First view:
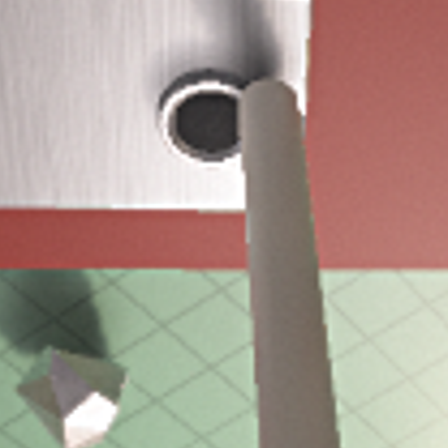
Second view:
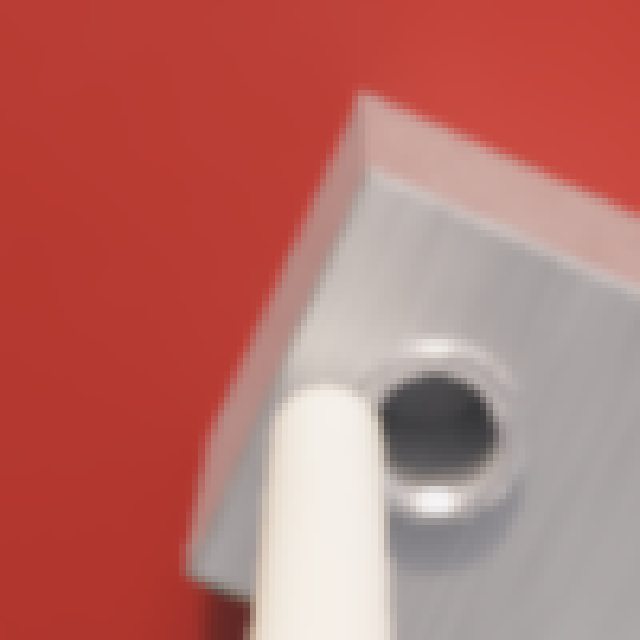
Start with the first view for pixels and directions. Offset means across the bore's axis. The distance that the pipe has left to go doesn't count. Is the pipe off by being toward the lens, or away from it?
Toward the lens, 3.2 mm.
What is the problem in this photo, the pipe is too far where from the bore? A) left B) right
B
